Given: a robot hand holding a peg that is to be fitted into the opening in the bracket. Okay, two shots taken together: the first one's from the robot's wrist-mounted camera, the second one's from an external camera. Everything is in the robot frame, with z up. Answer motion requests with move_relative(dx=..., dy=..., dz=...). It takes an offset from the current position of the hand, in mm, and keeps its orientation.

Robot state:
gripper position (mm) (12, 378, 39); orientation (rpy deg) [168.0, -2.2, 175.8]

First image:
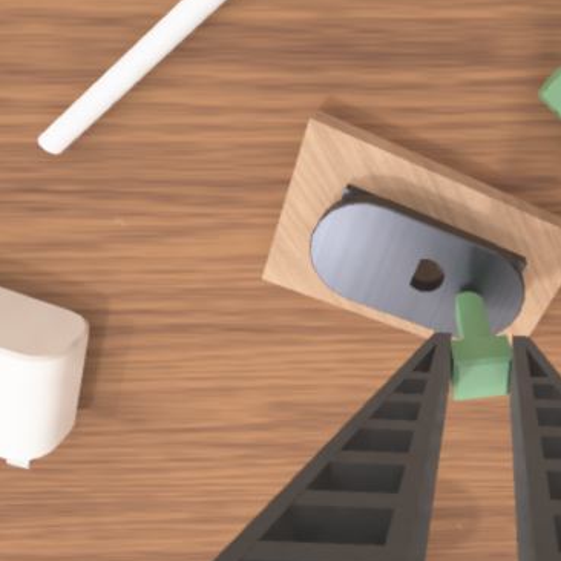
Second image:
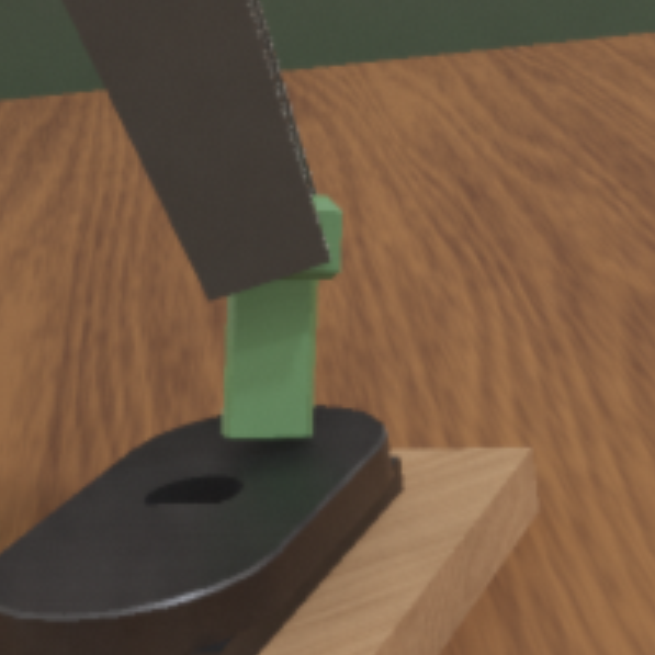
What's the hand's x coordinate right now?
12

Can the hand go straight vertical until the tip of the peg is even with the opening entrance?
move_relative(dx=0, dy=0, dz=-2)
